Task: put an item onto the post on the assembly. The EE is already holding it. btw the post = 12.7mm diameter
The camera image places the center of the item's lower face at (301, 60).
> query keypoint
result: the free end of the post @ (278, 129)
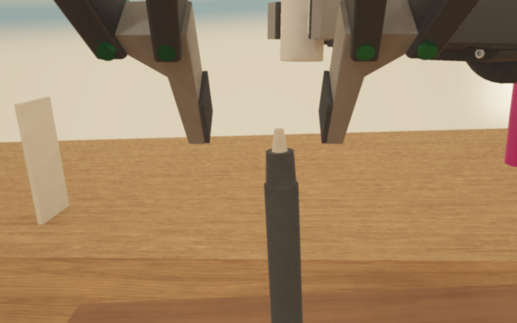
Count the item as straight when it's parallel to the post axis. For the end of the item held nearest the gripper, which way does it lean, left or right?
right
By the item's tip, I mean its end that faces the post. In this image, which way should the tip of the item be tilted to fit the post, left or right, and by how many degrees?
Right, 4 degrees
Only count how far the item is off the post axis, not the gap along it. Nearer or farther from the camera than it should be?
farther
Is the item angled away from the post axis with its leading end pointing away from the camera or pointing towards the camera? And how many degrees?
towards, 1°
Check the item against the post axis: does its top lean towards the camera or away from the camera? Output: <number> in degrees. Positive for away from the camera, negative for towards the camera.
+1
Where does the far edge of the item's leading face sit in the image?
(300, 60)
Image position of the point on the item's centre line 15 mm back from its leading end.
(302, 21)
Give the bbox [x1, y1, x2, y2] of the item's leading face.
[280, 60, 322, 61]
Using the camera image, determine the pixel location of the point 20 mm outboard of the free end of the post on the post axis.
(276, 78)
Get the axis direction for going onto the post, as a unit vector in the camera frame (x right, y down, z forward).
[0.05, 0.96, 0.27]
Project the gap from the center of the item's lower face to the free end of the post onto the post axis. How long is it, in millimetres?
26 mm
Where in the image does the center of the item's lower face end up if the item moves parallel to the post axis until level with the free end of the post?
(303, 124)
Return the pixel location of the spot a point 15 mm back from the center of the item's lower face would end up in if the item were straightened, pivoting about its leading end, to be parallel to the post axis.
(300, 21)
